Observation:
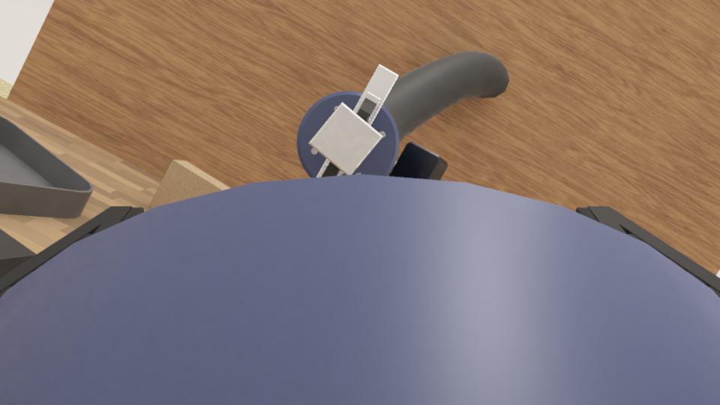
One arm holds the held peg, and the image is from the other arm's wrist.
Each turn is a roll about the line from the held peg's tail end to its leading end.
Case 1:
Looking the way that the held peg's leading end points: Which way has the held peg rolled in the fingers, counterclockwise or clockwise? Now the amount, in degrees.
Counterclockwise, 10.2°
